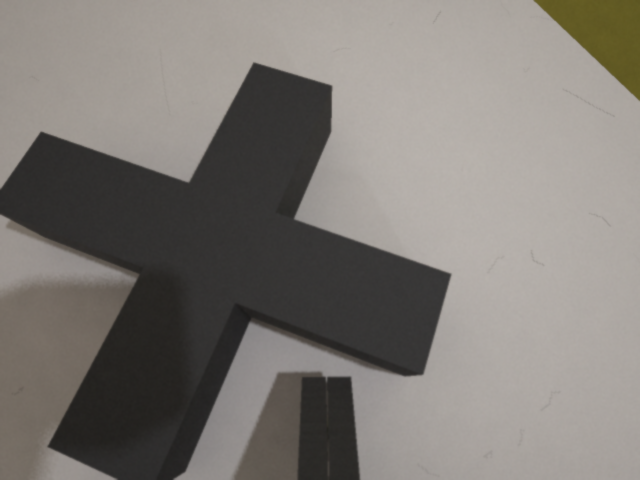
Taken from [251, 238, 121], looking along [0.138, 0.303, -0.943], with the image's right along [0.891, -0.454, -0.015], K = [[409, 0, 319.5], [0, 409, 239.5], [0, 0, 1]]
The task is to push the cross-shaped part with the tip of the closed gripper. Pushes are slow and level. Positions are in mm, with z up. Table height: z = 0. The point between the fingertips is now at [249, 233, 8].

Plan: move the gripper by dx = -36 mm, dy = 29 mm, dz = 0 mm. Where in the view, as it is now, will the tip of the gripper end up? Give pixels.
[156, 367]

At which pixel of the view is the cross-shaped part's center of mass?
[221, 253]

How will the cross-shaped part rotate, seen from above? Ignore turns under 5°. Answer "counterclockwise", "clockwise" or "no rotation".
clockwise
